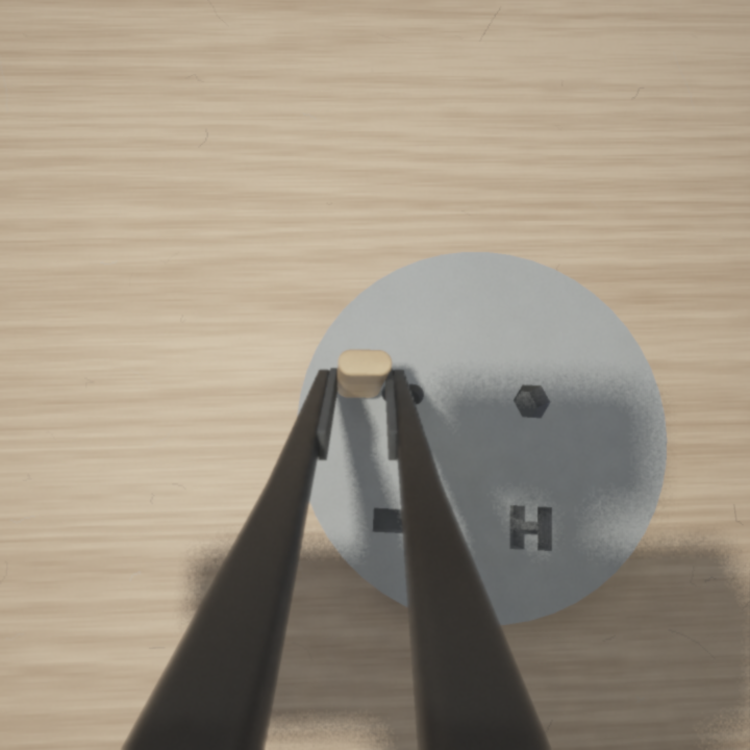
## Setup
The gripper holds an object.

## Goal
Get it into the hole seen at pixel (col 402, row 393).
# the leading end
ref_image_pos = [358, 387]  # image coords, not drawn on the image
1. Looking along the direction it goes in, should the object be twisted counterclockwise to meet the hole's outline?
No.
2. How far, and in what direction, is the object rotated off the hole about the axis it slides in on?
3 degrees counterclockwise
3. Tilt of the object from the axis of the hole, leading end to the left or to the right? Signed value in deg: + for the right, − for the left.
-2
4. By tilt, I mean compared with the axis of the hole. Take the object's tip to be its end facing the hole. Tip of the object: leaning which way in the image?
Left
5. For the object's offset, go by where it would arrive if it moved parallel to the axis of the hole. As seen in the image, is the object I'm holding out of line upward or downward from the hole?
upward
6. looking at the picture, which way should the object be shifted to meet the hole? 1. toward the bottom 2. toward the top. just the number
1
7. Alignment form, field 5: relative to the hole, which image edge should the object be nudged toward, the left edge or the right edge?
Right edge
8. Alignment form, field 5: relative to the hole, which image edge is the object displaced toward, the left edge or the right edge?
Left edge
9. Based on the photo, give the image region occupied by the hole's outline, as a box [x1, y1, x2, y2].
[381, 382, 423, 405]
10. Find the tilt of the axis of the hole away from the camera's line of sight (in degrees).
9 degrees
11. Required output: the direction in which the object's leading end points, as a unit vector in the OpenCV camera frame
[-0.07, 0.19, 0.98]
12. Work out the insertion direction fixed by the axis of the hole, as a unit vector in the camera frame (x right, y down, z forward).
[-0.03, 0.17, 0.98]
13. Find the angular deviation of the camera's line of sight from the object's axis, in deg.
10 degrees
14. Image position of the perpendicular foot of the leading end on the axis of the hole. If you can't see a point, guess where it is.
[404, 391]
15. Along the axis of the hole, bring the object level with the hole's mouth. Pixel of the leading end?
[358, 390]
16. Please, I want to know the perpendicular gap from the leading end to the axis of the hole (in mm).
13 mm
